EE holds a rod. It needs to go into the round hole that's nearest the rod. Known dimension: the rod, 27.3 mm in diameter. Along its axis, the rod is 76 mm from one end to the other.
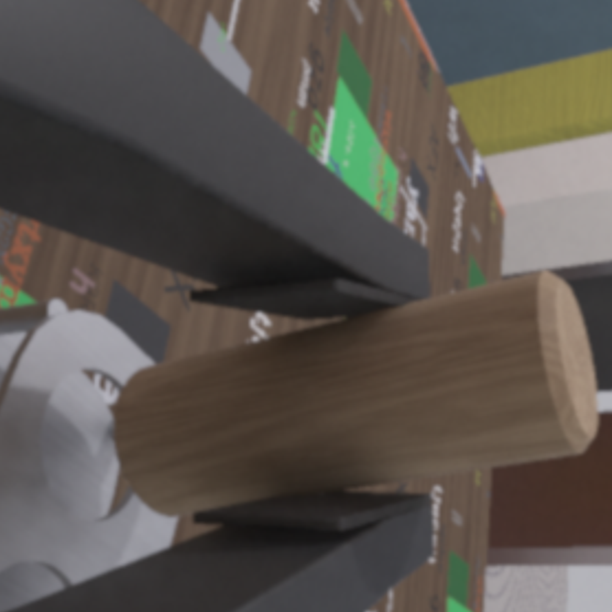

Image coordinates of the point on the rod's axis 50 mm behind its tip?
(412, 391)
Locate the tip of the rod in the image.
(156, 442)
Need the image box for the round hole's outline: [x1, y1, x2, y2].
[40, 368, 144, 521]
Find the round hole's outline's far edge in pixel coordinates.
(143, 441)
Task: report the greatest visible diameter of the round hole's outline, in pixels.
152 px
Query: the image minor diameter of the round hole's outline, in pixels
103 px
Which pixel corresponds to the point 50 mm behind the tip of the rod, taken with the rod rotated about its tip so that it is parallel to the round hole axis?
(415, 424)
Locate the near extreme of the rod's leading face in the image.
(114, 445)
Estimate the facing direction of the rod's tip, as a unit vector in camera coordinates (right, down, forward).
[-0.90, 0.17, 0.40]
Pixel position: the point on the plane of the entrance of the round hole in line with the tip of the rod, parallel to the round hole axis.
(111, 445)
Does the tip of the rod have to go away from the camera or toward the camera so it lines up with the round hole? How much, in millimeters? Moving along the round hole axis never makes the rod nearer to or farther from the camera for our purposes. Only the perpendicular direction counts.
Toward, 4.0 mm
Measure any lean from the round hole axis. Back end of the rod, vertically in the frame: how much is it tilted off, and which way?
6.0°, up
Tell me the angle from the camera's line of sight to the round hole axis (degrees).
49.6°
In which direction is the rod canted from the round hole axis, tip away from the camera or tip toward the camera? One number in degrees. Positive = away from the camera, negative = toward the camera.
-0.3
